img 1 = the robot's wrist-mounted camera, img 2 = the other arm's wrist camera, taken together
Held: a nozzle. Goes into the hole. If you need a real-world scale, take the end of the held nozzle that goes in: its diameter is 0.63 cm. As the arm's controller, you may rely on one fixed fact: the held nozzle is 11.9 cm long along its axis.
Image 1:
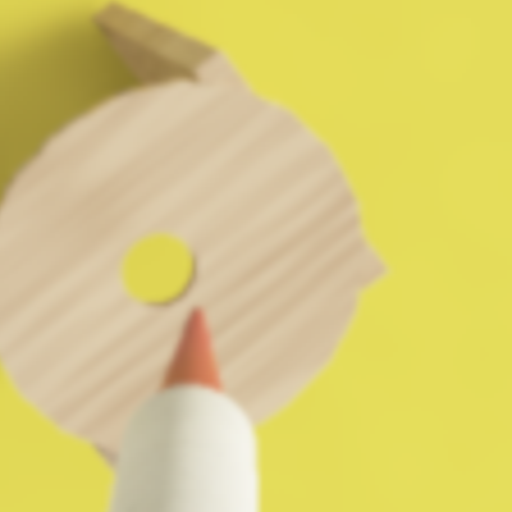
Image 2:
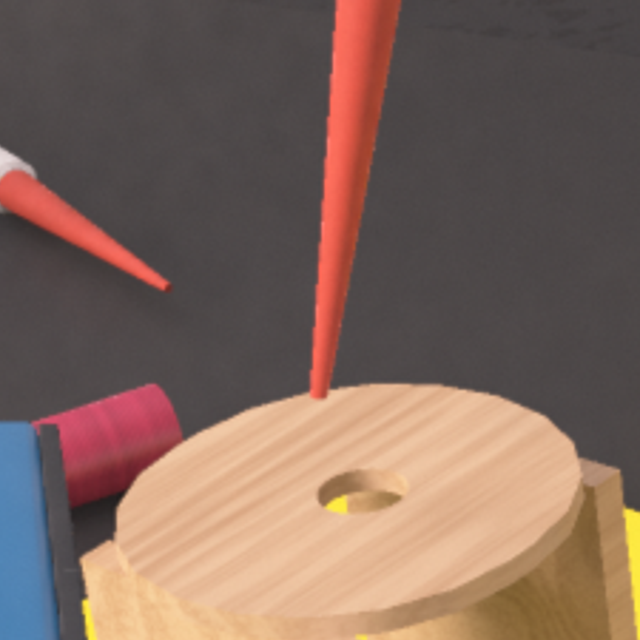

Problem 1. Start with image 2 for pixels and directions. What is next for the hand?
Swing the nozzle's tail end 14 degrees left, pivoting on its tip. Move the nozzle 2.1 mm right and 2.3 mm toward the camera. Then slide it straight in.
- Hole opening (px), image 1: [158, 270]
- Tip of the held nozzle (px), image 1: [197, 314]
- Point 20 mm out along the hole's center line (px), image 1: [211, 320]
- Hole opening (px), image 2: [362, 491]
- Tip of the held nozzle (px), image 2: [318, 396]
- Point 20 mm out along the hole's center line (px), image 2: [325, 245]
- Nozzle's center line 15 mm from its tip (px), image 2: [342, 210]
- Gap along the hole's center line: 7.1 mm
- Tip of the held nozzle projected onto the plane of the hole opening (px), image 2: [331, 480]
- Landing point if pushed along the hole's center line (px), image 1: [178, 296]
